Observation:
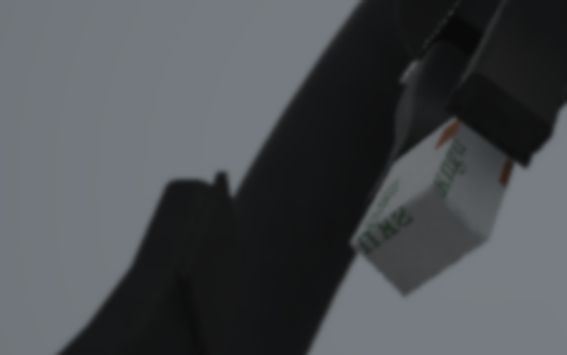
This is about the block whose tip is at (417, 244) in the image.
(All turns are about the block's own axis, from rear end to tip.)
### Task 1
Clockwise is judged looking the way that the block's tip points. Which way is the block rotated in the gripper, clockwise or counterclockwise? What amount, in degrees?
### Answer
counterclockwise, 12°
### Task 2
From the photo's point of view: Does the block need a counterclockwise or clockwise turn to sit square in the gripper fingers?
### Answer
counterclockwise
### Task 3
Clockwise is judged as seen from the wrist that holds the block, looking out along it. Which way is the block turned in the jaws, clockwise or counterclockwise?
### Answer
counterclockwise
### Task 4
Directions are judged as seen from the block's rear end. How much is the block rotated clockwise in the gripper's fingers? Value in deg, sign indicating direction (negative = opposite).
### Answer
-12
